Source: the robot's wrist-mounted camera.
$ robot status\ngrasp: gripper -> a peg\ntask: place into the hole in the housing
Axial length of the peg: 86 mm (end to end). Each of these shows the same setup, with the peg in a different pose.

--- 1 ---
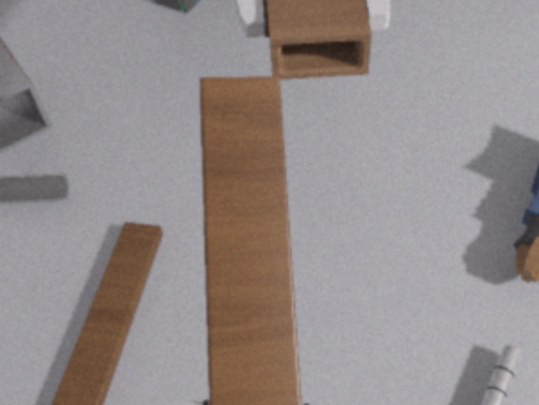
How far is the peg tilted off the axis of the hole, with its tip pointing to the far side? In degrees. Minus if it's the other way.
-25.6

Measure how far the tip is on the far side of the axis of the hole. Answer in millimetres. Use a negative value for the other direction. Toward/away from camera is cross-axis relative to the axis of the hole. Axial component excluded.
-2
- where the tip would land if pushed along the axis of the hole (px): (238, 57)

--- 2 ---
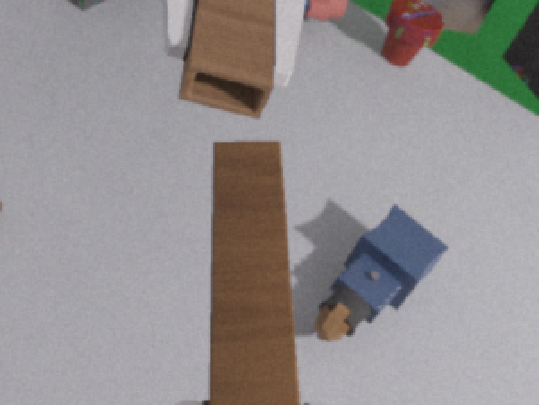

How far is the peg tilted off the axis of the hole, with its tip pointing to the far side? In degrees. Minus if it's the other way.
-1.3

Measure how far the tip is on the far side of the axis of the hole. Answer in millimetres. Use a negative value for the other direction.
8
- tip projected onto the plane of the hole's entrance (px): (248, 117)

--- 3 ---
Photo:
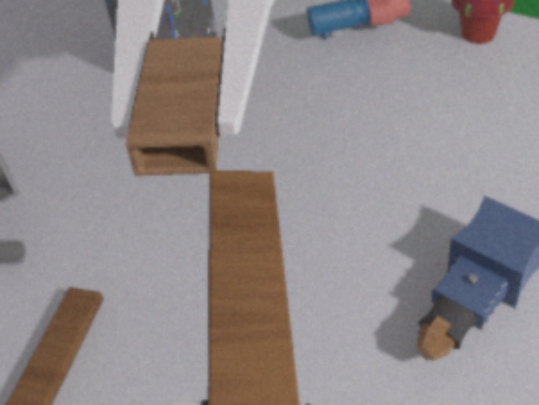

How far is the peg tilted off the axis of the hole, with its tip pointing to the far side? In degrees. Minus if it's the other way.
6.8

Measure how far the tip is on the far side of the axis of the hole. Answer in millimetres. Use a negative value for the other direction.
2
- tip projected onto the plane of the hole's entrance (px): (241, 172)

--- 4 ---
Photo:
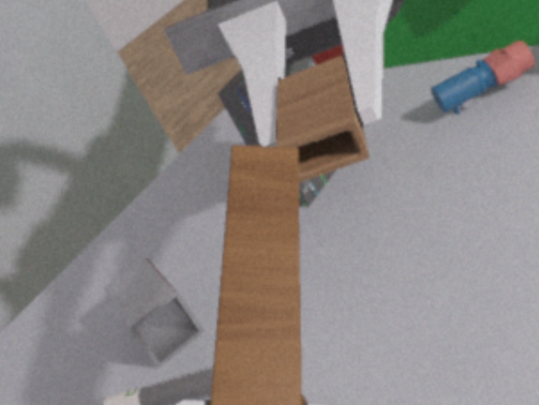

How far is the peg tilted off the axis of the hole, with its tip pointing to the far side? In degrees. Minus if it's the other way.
-16.5

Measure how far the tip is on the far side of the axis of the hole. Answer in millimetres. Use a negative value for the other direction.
-4
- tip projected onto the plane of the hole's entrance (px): (265, 141)

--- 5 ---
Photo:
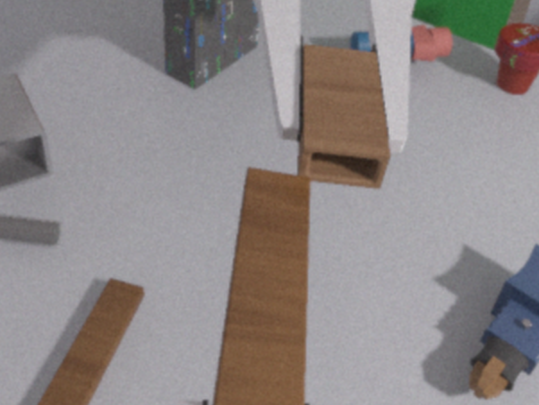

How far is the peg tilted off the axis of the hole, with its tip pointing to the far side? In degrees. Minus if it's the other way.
5.2

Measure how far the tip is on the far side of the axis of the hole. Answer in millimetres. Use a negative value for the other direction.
4
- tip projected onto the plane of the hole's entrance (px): (277, 179)

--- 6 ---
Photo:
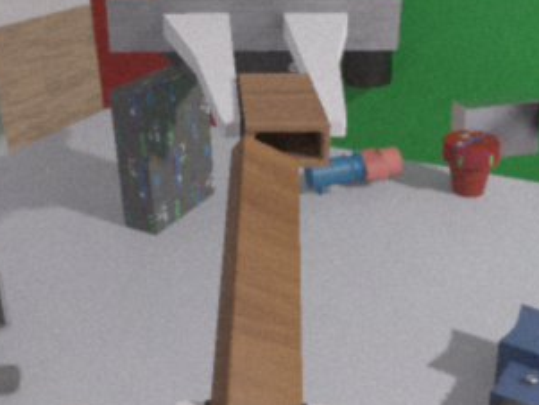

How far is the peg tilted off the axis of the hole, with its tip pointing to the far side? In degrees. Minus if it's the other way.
-20.8
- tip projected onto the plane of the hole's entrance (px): (263, 148)

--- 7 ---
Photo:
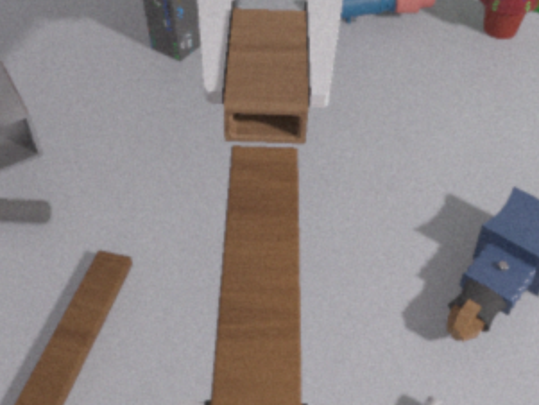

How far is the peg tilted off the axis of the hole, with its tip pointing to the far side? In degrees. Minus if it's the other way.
0.0

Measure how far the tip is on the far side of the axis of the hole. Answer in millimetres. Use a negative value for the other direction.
0
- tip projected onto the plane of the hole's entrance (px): (265, 126)

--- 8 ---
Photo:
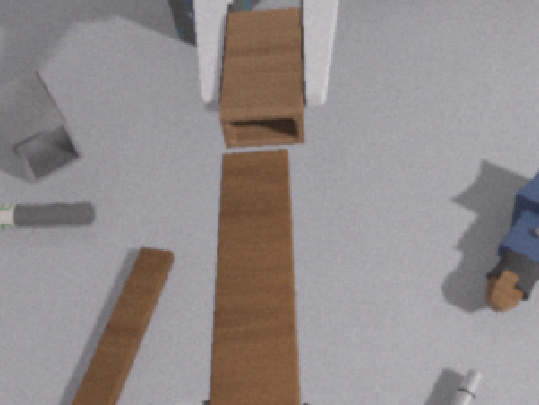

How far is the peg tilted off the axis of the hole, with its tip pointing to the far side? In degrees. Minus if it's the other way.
4.6

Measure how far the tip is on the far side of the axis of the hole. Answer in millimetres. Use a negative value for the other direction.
-2
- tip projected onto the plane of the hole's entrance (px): (257, 126)
